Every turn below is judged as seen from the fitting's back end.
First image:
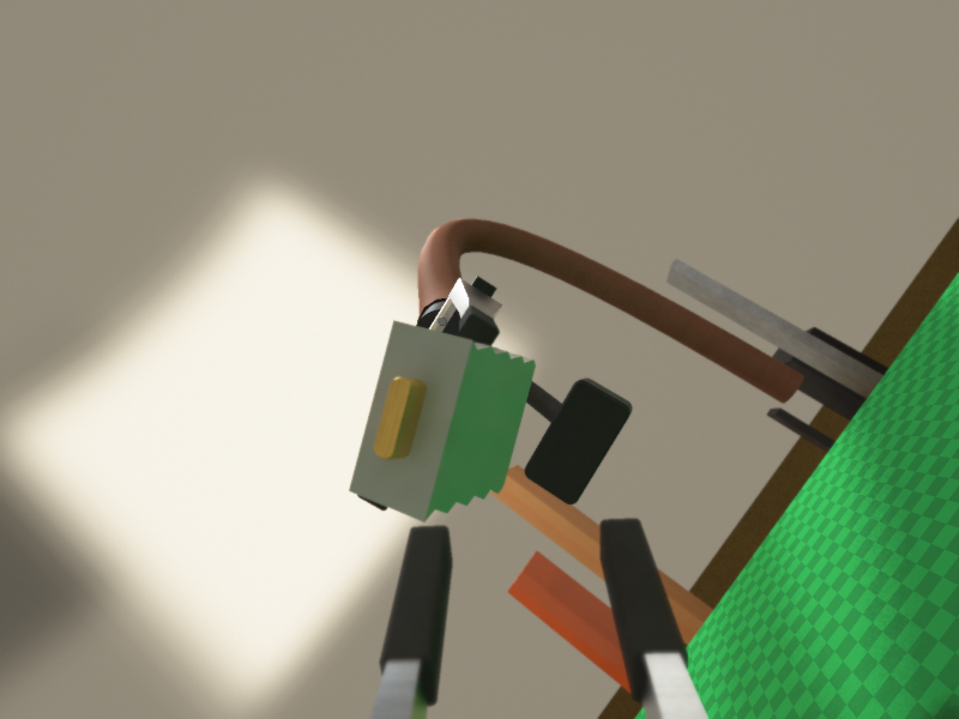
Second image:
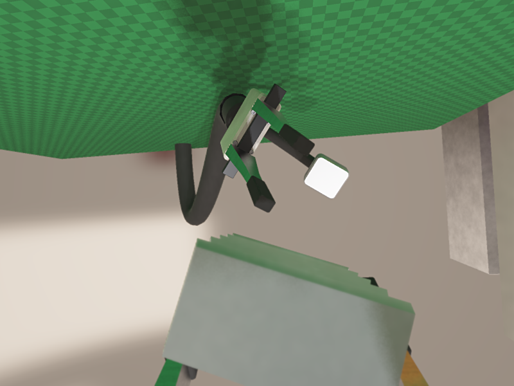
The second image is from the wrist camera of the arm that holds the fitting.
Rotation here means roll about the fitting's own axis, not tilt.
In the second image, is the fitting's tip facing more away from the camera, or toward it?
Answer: away
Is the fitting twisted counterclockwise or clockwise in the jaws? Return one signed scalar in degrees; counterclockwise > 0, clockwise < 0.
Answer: -19.1
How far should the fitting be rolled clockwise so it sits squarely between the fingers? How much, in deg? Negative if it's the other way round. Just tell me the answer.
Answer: -19.1
